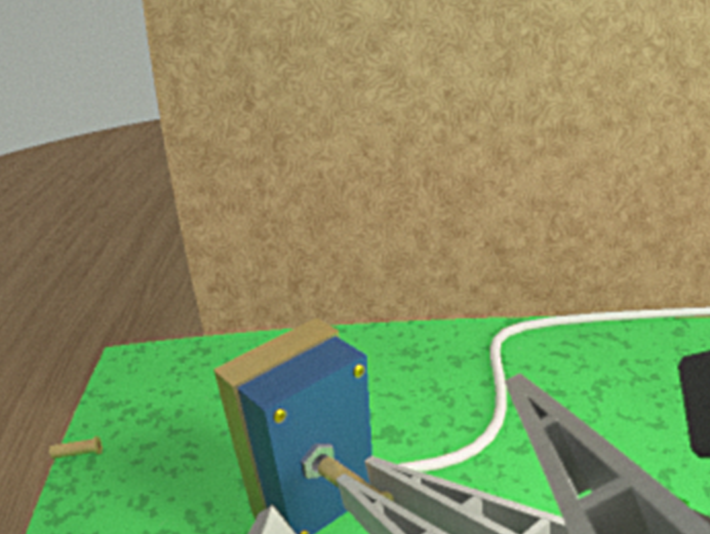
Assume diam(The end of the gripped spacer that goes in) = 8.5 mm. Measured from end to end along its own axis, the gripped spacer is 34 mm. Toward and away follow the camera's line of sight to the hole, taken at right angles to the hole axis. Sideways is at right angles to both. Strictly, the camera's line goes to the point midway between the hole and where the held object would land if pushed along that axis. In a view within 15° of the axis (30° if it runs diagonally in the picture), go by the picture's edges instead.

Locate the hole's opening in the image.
x=320, y=462
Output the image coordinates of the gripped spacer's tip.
x=325, y=466
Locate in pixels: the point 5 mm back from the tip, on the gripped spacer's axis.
x=333, y=471
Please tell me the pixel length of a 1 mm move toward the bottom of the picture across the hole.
2.3
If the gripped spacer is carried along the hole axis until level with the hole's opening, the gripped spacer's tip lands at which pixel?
x=305, y=449
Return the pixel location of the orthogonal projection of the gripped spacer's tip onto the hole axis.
x=339, y=479
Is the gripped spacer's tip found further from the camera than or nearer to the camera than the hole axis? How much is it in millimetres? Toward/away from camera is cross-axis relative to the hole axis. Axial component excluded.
Nearer, 14 mm
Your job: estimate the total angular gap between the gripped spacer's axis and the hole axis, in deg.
4°
